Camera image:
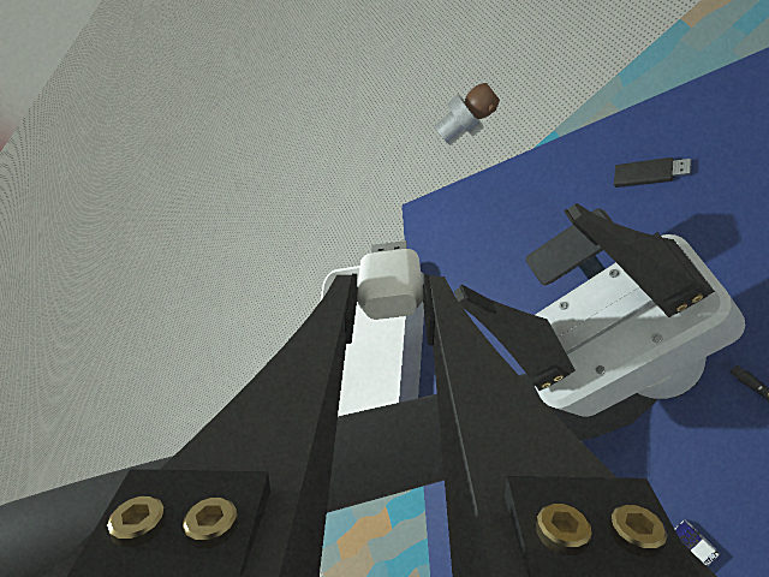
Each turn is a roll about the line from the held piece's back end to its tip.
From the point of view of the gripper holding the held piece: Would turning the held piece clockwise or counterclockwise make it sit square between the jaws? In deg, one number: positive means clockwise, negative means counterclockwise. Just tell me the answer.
+8
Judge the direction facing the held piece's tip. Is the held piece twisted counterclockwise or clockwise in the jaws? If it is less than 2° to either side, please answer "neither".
Clockwise
